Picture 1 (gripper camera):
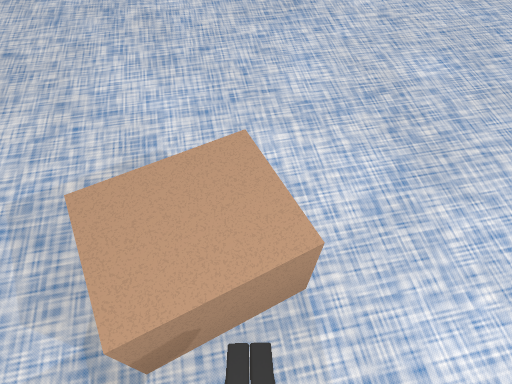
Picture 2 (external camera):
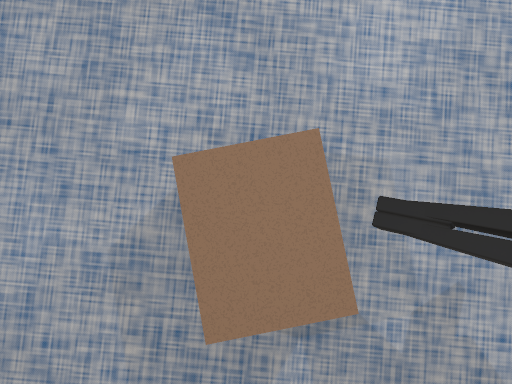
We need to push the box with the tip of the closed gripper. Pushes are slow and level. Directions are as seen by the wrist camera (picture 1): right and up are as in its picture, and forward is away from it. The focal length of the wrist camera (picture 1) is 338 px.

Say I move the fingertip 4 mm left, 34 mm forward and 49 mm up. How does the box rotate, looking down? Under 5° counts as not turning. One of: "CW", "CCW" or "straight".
CCW

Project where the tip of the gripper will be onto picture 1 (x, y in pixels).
(242, 198)

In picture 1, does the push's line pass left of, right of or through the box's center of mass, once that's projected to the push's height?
Right of it
